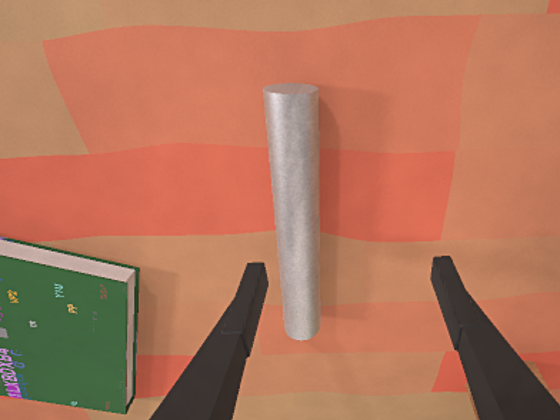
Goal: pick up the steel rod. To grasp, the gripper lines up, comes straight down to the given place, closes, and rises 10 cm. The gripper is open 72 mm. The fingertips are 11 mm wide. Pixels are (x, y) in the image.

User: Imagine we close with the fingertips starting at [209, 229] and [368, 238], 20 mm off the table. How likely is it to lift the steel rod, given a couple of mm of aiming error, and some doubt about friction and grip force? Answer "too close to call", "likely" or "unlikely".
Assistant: unlikely
